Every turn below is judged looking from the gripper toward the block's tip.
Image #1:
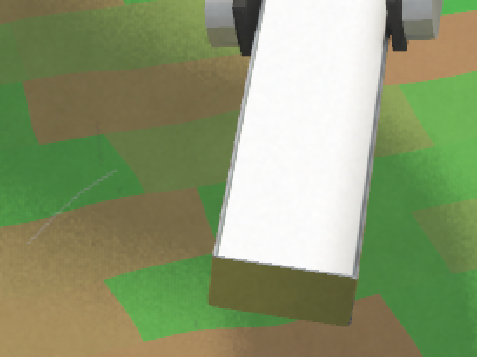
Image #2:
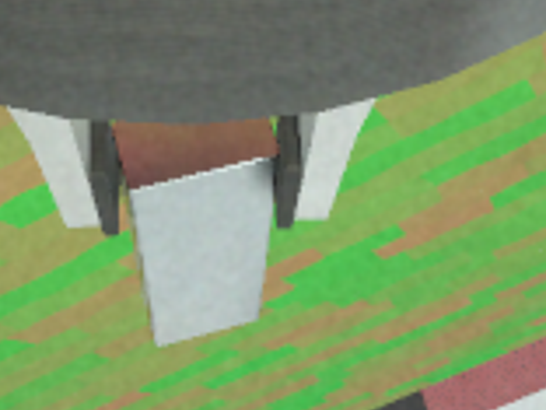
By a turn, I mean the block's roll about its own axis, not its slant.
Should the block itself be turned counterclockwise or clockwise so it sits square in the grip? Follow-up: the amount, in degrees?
Clockwise, 13.5 deg
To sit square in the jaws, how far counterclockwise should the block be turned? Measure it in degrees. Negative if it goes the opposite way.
-13.5
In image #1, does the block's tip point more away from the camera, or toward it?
Toward
